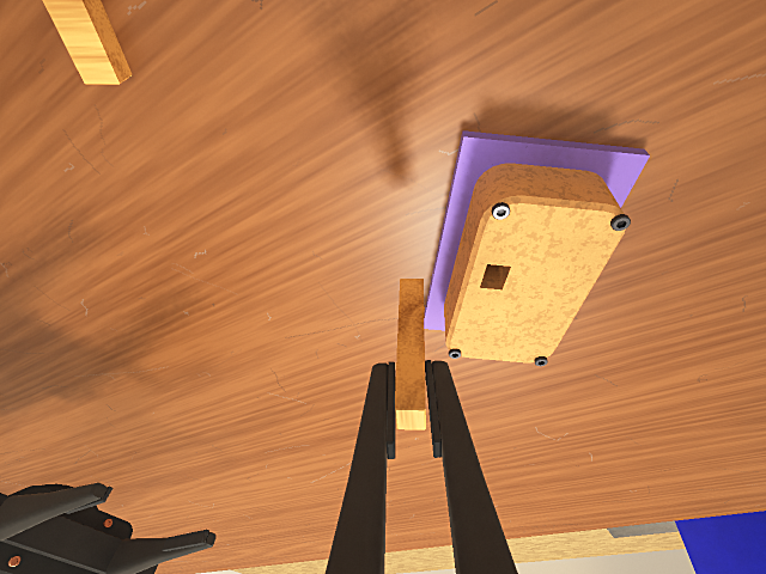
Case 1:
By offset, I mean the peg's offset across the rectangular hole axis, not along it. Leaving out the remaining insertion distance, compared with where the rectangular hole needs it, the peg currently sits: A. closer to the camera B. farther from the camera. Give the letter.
A
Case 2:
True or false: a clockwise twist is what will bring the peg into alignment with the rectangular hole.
True
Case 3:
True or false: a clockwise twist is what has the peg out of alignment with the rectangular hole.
False
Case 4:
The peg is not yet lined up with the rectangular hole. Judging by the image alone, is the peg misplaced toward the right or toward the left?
Toward the left
